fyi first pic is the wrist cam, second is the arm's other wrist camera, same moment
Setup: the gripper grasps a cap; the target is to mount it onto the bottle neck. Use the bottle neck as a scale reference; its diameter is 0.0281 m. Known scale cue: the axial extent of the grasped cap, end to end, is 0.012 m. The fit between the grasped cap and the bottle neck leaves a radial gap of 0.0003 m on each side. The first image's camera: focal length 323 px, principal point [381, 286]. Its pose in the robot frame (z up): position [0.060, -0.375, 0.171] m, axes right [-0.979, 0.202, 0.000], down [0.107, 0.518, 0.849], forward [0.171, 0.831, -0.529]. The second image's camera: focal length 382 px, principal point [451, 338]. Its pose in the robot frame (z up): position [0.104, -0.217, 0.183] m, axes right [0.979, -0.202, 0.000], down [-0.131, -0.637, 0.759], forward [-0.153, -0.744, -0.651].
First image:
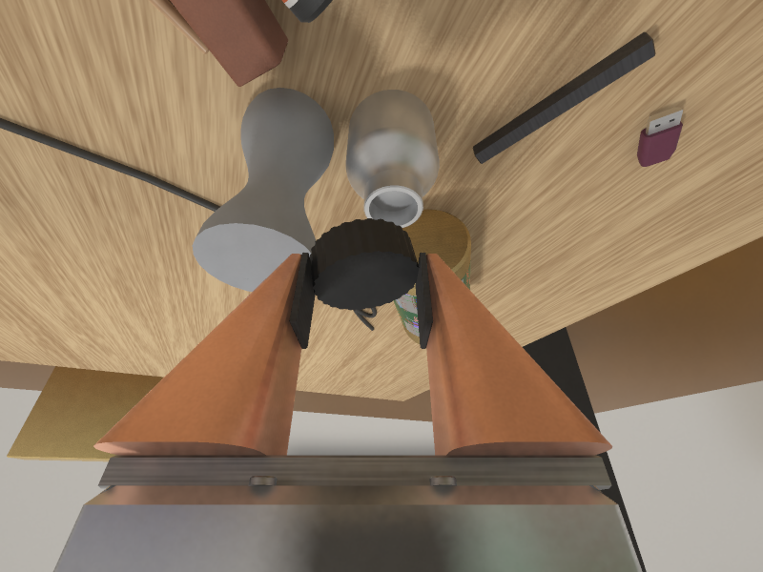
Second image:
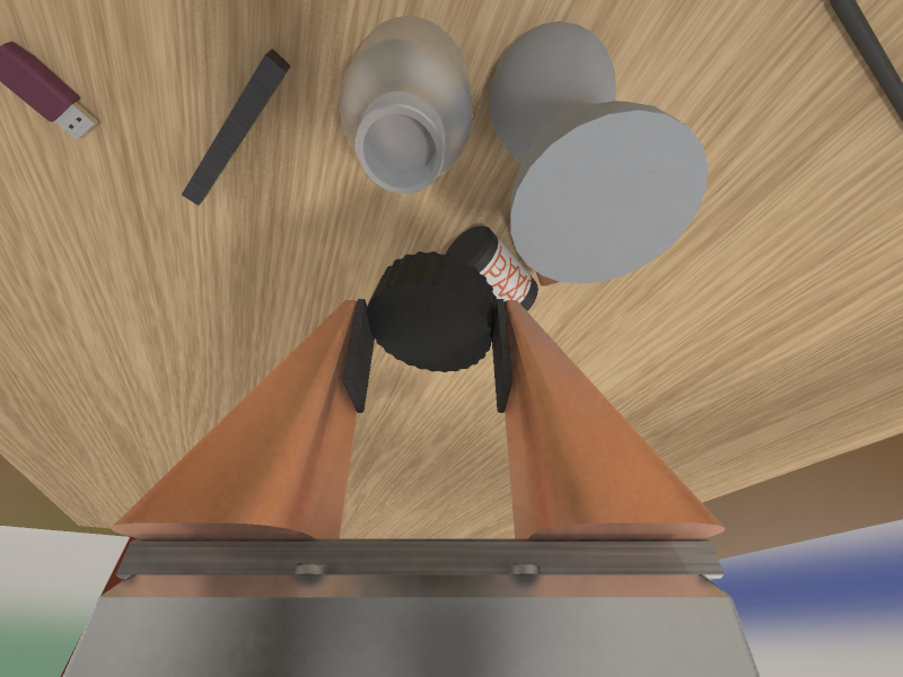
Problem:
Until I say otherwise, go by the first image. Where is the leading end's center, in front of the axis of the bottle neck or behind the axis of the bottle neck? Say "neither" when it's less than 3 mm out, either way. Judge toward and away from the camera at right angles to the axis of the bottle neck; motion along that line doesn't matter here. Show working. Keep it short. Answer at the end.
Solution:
The first image: leading end at [361, 253], bottle neck at [393, 209]
The second image: leading end at [437, 301], bottle neck at [399, 153]
Let g be the gap along the axis, d the offset away from the first image's camera, and s the offset to the right in the first image
s ≈ -12.5 mm
In the first image it looks 14.2 mm out along the axis: 0.7 g + 0.71 d + 0.04 s = 14.2
In the second image it looks 34.7 mm out along the axis: 0.42 g - 0.87 d + 0.26 s = 34.7
Solving: g = 43.8 mm, d = -22.5 mm
Answer: in front

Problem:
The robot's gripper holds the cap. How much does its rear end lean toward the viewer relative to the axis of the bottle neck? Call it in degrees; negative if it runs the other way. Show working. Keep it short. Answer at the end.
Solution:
Leading end at [361, 253]
10 mm back along its center line: [366, 278]
If it were straight, that would be at [360, 278]
The difference has a component of 0.3 px away from the viewer
At about 1.7 px/mm, that's 0.3 / 1.7 = 0.2 mm
Its rear end leans asin(0.2 / 10) = 1° that way, so its leading end points toward the viewer
Answer: -1

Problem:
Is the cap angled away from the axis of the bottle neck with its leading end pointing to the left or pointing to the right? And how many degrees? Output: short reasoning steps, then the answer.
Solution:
Leading end at [361, 253]
10 mm back along its center line: [366, 278]
If it were straight, that would be at [360, 278]
The difference has a component of 5.9 px to the right
At about 3.09 px/mm, that's 5.9 / 3.09 = 1.9 mm
Its rear end leans asin(1.9 / 10) = 11° that way, so its leading end points to the left
Answer: left, 11°
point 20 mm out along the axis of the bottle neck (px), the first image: [394, 242]
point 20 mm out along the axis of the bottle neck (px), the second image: [393, 185]
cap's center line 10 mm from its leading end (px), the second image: [429, 326]
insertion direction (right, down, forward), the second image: [0.00, -0.76, 0.65]
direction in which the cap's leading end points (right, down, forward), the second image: [0.19, -0.73, 0.65]
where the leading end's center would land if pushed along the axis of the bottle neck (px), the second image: [440, 217]
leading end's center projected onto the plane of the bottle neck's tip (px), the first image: [365, 169]
